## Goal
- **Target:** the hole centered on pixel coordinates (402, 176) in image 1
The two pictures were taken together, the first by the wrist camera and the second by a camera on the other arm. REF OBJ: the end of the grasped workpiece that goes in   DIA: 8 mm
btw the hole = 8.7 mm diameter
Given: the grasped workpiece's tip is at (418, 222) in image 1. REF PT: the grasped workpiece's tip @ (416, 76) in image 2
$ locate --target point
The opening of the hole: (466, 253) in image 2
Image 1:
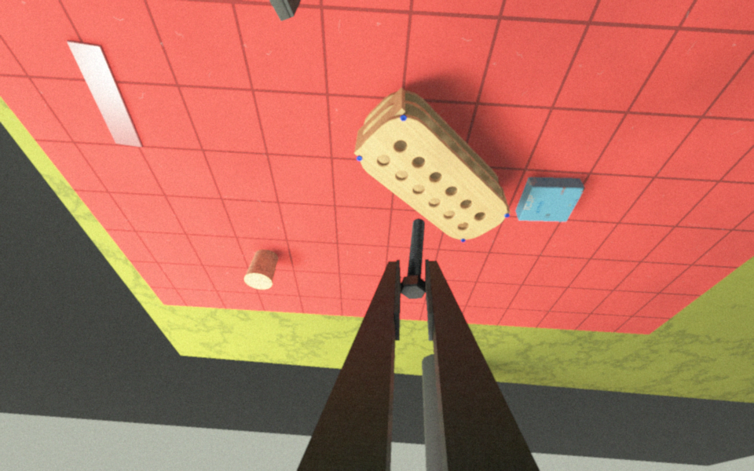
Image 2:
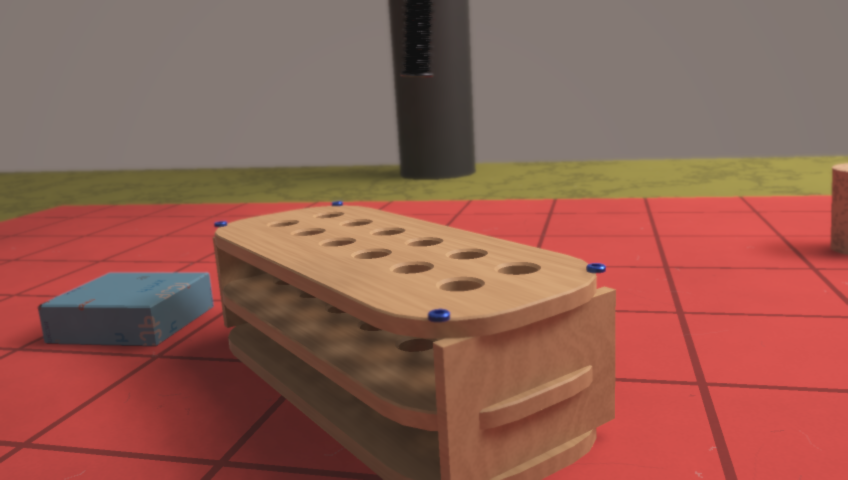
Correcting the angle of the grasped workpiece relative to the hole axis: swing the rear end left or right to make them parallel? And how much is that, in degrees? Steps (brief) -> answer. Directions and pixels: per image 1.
Tip at (418, 222)
50 mm back along its center line: (413, 287)
If it were straight, that would be at (422, 290)
The difference has a component of 9.3 px left
At about 1.93 px/mm, that's 9.3 / 1.93 = 4.8 mm
Its rear end leans asin(4.8 / 50) = 6° that way, so its tip points right
Answer: 6° right

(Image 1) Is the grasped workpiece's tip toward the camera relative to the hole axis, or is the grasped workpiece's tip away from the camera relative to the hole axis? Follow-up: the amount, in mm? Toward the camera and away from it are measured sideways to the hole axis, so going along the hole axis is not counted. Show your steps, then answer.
Image 1: tip at (418, 222), hole at (402, 176)
Image 2: tip at (416, 76), hole at (466, 253)
Let g be the gap along the axis, d the offset away from image 1's camera, and s the offset to the right in image 1
s ≈ 9.9 mm
In image 1 it looks 28.8 mm out along the axis: 0.6 g + 0.8 d - 0.03 s = 28.8
In image 2 it looks 41.4 mm out along the axis: 0.97 g + 0.26 d + 0.02 s = 41.4
Solving: g = 41.0 mm, d = 5.6 mm
Answer: 5.6 mm away
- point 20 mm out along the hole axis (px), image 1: (402, 194)
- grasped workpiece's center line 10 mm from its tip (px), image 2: (418, 30)
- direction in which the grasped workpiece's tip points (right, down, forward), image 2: [-0.03, 0.96, 0.28]
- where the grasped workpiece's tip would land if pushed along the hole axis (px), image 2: (427, 249)
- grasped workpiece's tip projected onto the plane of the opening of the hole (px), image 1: (416, 181)

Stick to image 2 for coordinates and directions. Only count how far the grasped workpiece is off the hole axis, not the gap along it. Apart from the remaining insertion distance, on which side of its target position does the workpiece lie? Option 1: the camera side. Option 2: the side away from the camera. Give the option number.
2
